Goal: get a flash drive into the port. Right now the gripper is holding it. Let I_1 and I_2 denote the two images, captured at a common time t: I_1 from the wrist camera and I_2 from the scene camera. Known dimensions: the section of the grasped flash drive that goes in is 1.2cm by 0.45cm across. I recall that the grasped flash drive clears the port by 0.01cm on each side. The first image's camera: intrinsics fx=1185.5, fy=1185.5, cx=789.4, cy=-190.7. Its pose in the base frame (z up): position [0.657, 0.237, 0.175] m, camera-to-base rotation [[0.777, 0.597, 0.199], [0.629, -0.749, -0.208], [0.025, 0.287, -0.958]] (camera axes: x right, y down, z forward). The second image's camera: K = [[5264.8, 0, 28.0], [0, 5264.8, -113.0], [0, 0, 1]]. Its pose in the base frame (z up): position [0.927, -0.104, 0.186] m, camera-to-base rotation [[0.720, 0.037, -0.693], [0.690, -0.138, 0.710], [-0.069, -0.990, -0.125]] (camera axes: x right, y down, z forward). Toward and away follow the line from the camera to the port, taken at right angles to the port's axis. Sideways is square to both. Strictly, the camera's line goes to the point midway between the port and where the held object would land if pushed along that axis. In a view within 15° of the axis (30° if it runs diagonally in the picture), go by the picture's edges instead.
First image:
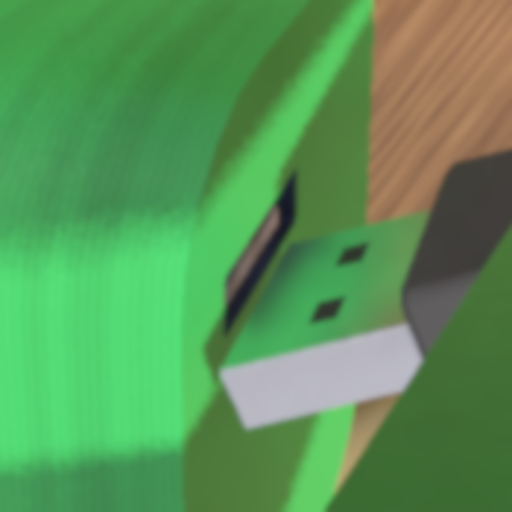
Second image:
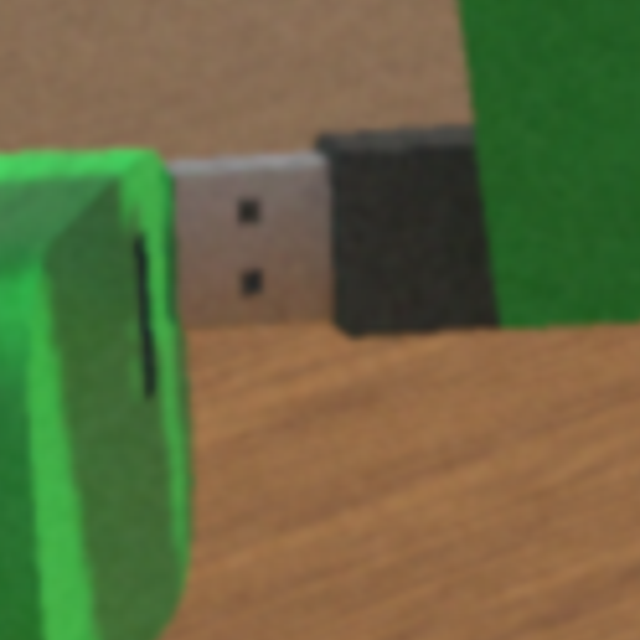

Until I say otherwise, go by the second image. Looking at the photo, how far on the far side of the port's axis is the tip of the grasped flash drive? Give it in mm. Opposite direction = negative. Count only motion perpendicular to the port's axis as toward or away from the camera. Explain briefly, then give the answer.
The second image: tip at [168, 246], port at [146, 315]
The first image: tip at [266, 331], port at [263, 247]
Let g be the gap along the axis, d the offset away from the second image's camera, and s the offset downward in the second image
s ≈ -5.0 mm
In the second image it looks 1.8 mm out along the axis: 0.98 g + 0.2 d = 1.8
In the first image it looks 4.9 mm across the axis (down is positive): -0.89 d - 0.45 s = 4.9
Solving: g = 2.4 mm, d = -3.0 mm
Answer: -3.0
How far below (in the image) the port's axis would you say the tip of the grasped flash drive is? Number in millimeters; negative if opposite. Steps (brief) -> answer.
Tip at [168, 246], port at [146, 315]
Gap along the axis ≈ 2.4 mm
Pushed straight in, it lands at [136, 247]
Its miss has a component of 68.4 px toward the top of the picture
Scale that way ≈ 13.54 px/mm
Offset = 68.4 / 13.54 = 5.1 mm
Answer: -5.1
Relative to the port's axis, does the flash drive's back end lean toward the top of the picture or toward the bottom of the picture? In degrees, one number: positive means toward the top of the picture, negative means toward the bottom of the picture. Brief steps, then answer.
Tip at [168, 246]
20 mm back along its center line: [433, 229]
If it were straight, that would be at [437, 240]
The difference has a component of 11.8 px toward the top of the picture
At about 13.62 px/mm, that's 11.8 / 13.62 = 0.9 mm
Its back end leans asin(0.9 / 20) = 3° that way, so its tip points toward the bottom of the picture
Answer: +3
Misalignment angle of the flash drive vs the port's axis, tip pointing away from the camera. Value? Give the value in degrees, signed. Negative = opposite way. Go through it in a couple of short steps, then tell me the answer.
If it were straight, the flash drive would be seen about 79° from end-on
It's seen about 100° from end-on
Its back end leans 100 - 79 = 21° further from the camera, so its tip points nearer to the camera
Answer: -21
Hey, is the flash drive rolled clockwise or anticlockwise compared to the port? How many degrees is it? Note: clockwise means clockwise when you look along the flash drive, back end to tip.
0 degrees
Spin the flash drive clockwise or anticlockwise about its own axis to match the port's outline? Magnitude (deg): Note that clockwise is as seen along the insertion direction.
0 degrees
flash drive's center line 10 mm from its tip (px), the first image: [417, 293]
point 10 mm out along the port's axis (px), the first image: [412, 261]
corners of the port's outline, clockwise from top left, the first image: [297, 165], [296, 221], [224, 340], [224, 278]
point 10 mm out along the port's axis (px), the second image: [278, 312]
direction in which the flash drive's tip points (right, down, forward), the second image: [-0.99, 0.06, -0.15]
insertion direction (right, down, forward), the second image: [-0.97, 0.04, 0.22]
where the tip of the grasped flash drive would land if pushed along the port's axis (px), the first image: [228, 327]
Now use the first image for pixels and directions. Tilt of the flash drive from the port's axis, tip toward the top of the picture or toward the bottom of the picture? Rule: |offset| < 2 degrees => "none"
down
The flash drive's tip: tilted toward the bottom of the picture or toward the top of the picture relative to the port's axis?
down
